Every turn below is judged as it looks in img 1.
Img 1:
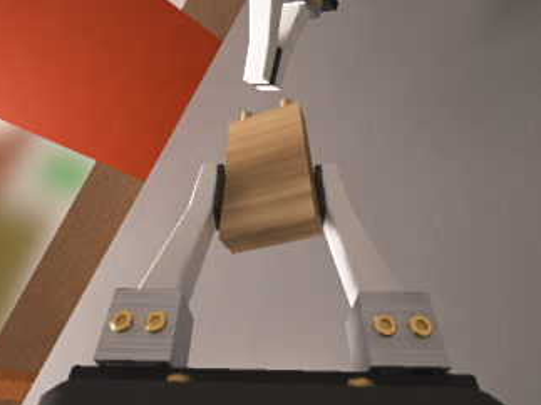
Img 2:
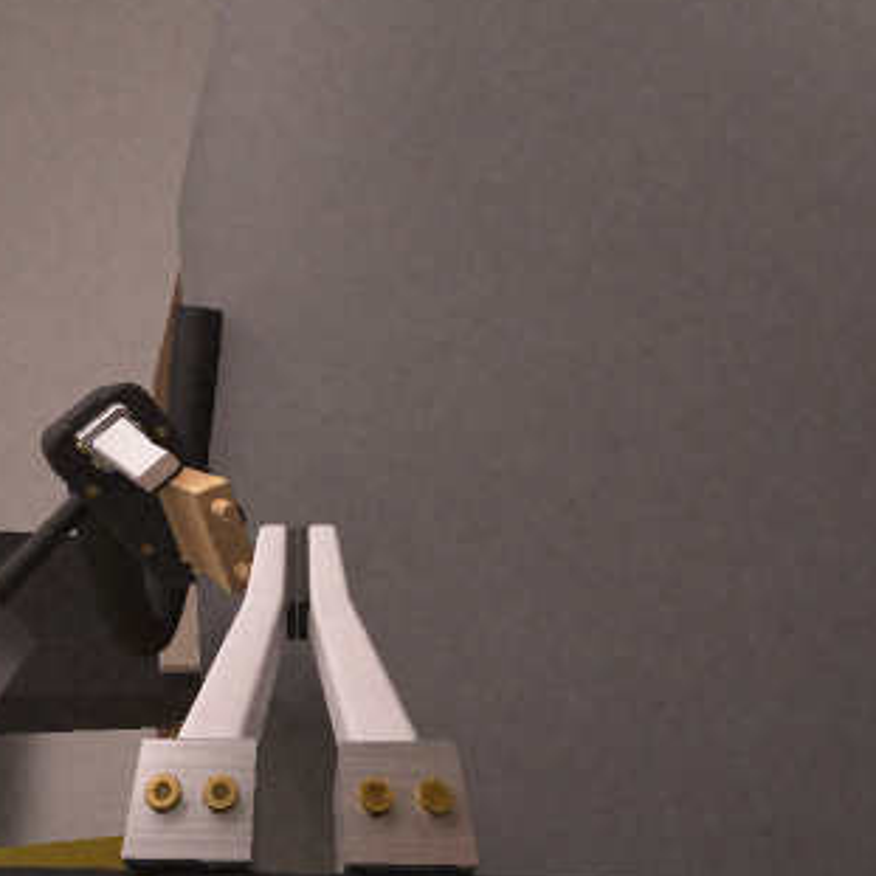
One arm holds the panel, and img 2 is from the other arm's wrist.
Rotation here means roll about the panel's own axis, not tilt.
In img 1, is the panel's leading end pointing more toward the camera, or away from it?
Away
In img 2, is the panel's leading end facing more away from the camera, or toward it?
Toward
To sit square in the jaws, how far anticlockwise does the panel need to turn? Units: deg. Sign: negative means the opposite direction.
-20.0
